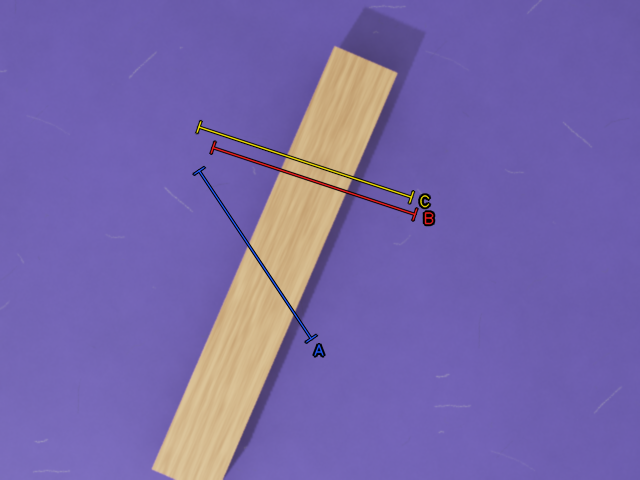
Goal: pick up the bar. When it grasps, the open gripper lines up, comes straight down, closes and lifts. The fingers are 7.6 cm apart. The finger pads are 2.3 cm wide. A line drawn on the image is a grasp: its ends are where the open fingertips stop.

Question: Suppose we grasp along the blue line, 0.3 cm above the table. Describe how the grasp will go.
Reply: It's held firmly, and lifts cleanly.
